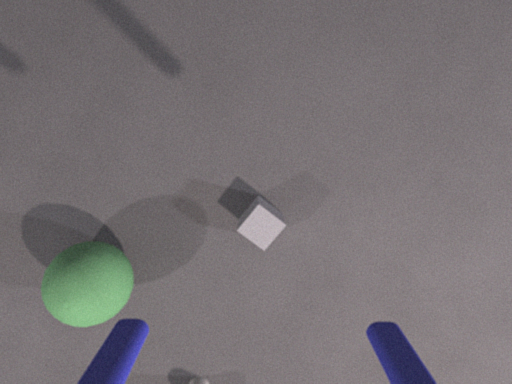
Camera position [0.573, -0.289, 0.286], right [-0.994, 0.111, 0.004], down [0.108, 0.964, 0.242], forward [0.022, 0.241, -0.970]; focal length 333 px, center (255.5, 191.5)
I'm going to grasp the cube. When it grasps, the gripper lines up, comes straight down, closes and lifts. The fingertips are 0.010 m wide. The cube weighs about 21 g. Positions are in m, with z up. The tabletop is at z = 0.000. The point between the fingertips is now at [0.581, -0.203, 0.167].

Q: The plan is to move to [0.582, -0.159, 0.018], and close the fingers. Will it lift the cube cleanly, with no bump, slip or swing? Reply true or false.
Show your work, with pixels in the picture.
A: Open fingertips: [210, 261] and [311, 263]
Their height above the table: 0.018 m
Way in: clear.
Between the pads: nothing. They close 0.011 m to the side of it.
Answer: false

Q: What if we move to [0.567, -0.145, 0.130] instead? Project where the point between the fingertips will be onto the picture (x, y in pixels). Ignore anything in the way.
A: [293, 373]

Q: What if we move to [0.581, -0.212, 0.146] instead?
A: [255, 281]
